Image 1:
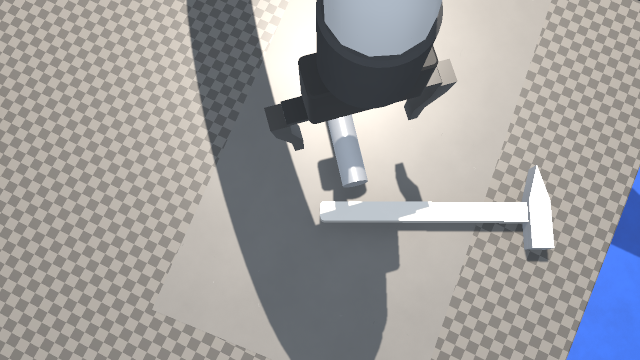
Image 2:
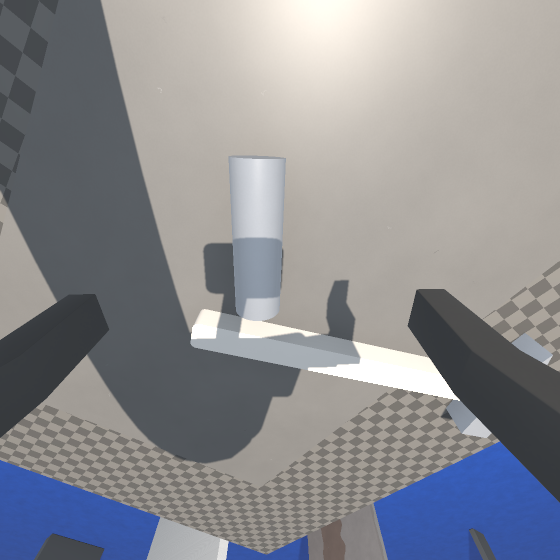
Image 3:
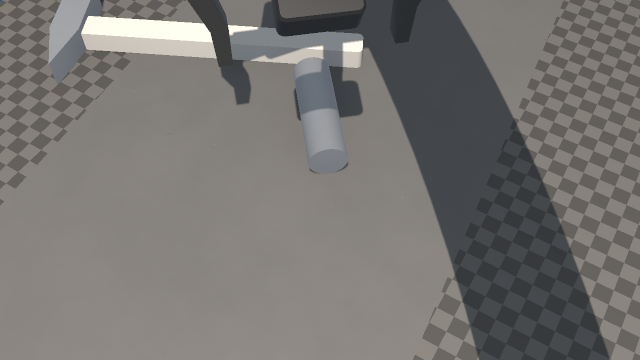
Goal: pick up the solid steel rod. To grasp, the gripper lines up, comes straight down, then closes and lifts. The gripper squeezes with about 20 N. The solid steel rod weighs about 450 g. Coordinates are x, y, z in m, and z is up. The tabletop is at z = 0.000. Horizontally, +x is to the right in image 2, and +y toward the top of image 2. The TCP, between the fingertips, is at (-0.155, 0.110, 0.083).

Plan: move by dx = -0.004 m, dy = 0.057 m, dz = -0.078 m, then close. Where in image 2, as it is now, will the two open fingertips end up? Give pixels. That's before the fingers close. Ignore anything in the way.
(151, 134) and (364, 129)

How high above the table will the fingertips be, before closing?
0.005 m

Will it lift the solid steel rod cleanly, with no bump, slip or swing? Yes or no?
No
